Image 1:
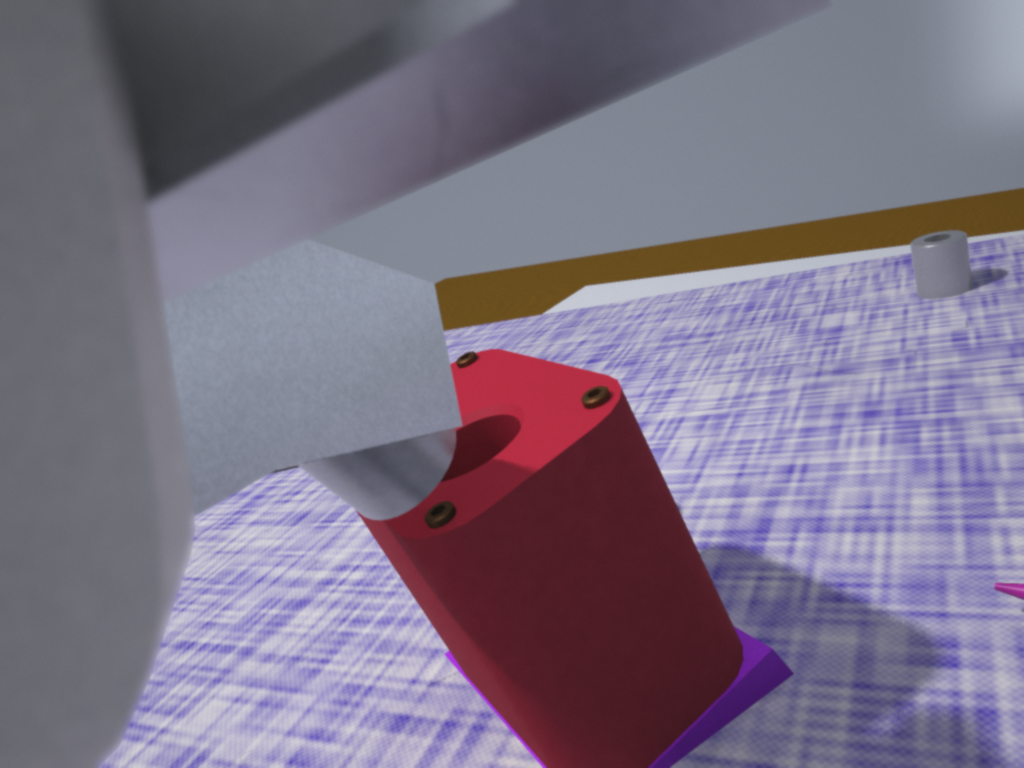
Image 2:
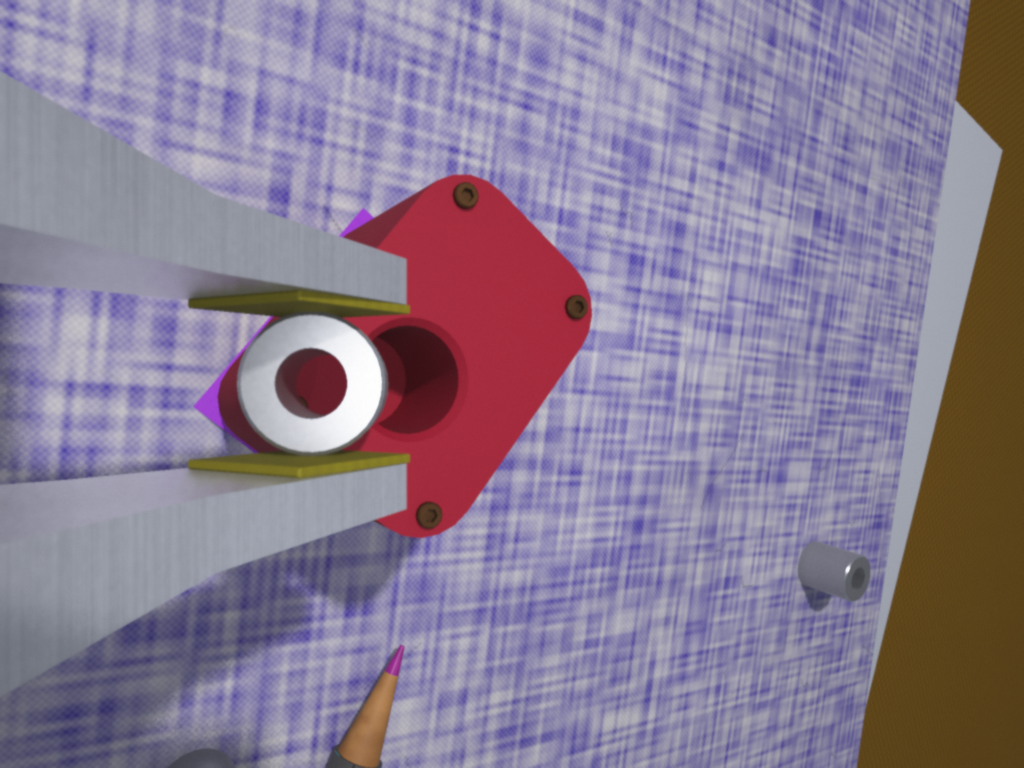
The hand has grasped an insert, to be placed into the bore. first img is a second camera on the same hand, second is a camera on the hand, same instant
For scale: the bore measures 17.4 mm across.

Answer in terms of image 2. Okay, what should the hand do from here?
Tilt the insert's rear end 20 deg away from the camera, pivoting on its leading end. Shift the insert 1 mm up in the image and 16 mm away from the camera. Then push it straight in.
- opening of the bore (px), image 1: (466, 441)
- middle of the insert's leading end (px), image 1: (403, 462)
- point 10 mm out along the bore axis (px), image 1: (435, 388)
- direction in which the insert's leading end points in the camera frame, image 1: [0.53, 0.59, 0.61]
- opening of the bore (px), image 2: (411, 379)
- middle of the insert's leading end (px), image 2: (327, 384)
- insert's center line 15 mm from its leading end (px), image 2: (315, 383)
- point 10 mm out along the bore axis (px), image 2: (435, 379)
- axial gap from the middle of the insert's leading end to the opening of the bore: 8 mm
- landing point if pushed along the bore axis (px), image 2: (313, 384)
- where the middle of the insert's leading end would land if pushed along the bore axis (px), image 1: (430, 506)
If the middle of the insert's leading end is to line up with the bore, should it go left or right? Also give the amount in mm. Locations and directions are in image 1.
right, 9 mm
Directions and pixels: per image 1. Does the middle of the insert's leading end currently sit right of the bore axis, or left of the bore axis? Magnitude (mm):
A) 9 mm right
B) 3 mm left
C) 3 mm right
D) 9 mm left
D
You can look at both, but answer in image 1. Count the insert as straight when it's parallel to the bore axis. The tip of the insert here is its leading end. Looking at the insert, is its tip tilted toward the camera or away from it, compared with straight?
away
